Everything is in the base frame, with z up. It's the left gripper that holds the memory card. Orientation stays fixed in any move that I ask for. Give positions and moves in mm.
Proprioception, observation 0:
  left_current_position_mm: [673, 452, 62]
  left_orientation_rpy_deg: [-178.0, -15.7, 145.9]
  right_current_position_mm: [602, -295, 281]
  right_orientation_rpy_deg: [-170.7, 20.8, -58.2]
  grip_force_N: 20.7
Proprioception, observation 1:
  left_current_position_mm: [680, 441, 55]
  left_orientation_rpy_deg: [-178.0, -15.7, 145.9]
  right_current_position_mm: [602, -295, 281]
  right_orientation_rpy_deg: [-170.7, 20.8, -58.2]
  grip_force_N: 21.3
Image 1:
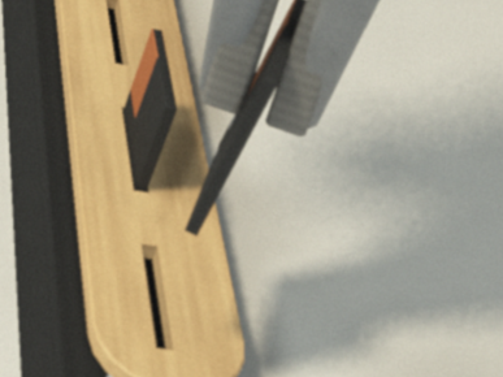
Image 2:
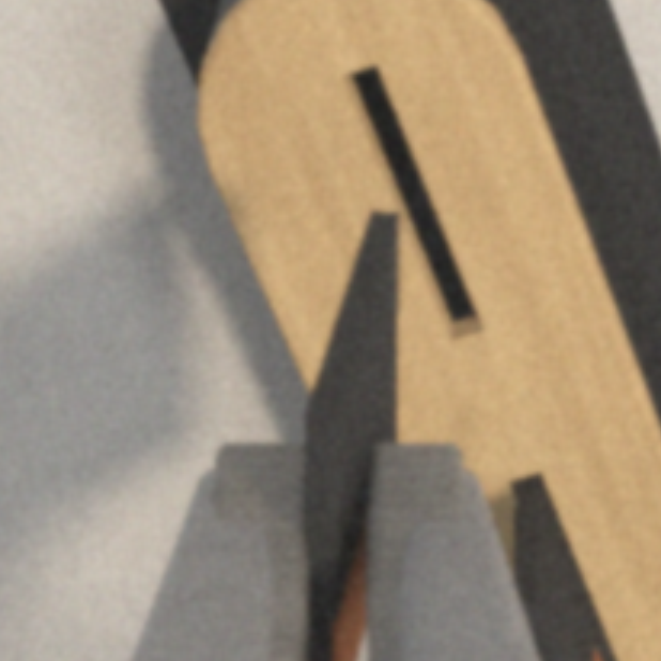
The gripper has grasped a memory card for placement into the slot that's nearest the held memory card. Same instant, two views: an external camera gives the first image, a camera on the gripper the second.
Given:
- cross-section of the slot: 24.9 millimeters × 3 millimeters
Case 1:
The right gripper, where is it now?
[602, -295, 281]
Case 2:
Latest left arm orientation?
[-178.0, -15.7, 145.9]
